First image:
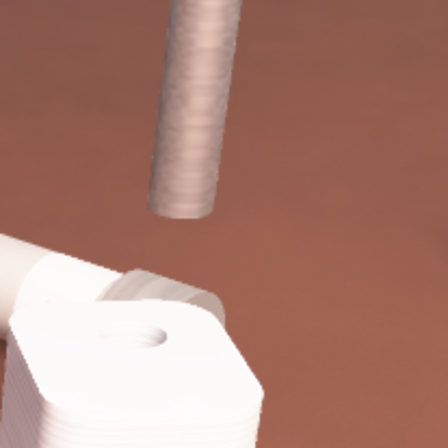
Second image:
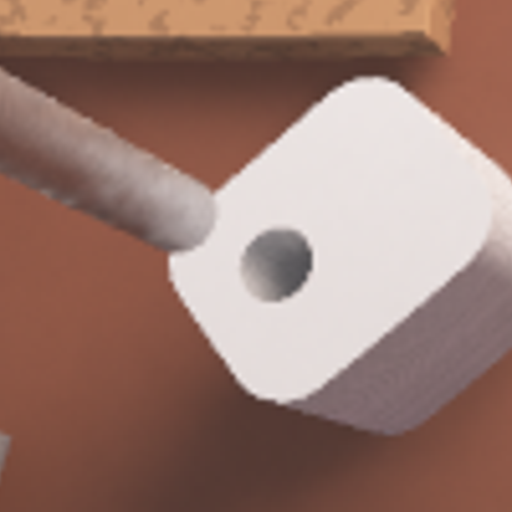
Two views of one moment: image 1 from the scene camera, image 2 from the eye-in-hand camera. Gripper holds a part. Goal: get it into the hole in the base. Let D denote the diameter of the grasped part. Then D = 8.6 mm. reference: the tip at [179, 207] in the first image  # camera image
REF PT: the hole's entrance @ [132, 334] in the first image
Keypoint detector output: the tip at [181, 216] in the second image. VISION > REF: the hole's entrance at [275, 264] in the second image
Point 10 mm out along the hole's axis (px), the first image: [141, 265]
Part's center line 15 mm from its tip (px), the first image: [193, 96]
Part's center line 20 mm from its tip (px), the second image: [100, 175]
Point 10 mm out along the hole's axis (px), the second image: [243, 248]
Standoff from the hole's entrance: 17.3 mm
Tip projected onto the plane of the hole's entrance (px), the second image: [241, 246]
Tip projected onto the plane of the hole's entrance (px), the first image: [164, 327]

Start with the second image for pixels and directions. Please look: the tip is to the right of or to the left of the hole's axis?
Left

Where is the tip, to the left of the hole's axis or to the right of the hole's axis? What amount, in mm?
3.8 mm left

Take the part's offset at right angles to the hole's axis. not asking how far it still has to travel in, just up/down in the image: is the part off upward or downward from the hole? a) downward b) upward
b

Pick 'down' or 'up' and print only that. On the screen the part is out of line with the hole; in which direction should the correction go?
down

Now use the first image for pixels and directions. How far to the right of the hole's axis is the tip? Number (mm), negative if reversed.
4.0

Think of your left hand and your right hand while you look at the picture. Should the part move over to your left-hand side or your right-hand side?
It should move over to the left-hand side.
